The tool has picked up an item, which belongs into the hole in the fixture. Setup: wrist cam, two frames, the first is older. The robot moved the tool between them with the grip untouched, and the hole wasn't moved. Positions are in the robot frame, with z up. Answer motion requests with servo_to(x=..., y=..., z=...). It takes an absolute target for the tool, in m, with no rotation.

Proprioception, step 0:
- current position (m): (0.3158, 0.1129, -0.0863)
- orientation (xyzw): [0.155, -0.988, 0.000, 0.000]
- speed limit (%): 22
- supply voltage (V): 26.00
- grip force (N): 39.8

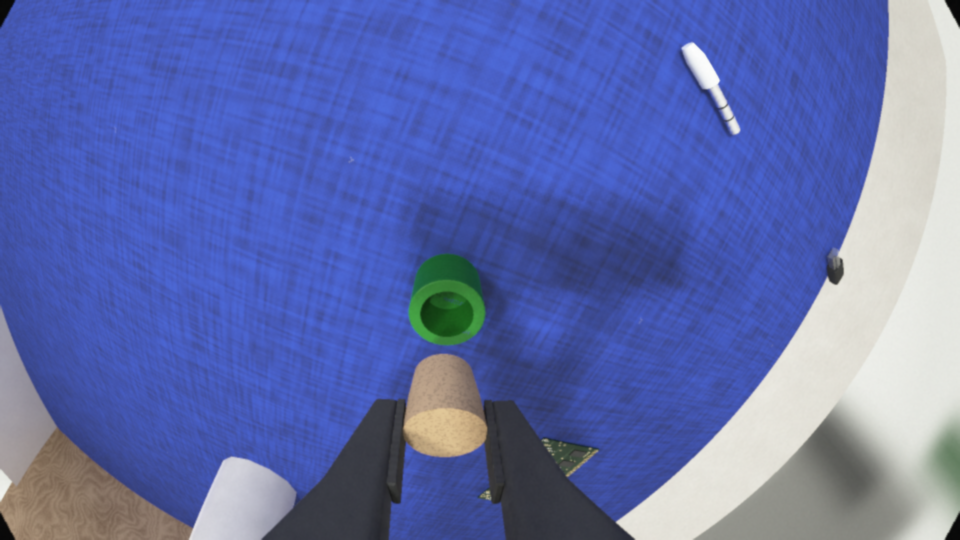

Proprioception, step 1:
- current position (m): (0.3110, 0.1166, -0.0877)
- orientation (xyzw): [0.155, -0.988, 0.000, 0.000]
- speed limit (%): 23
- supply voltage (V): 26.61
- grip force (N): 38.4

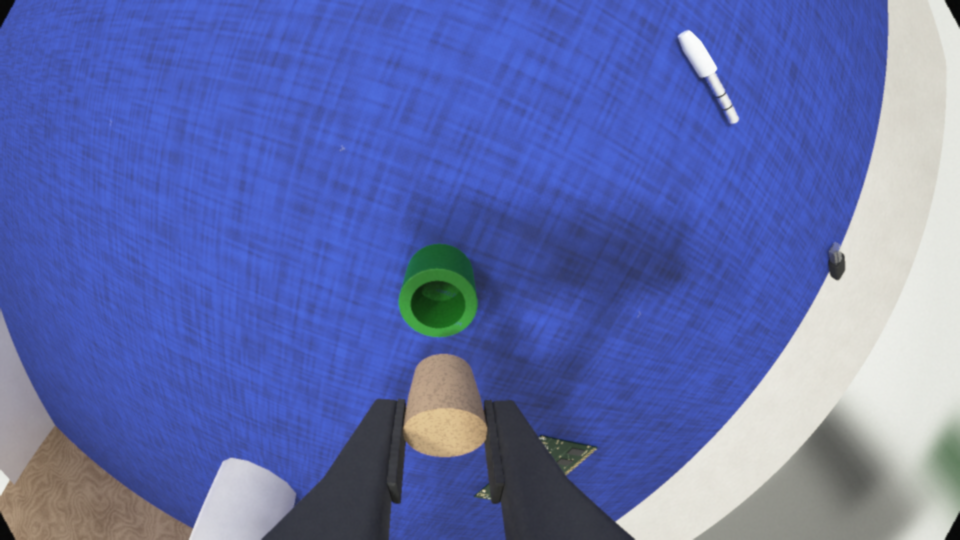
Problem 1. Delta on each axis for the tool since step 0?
(-0.0048, 0.0037, -0.0014)
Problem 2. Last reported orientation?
[0.155, -0.988, 0.000, 0.000]
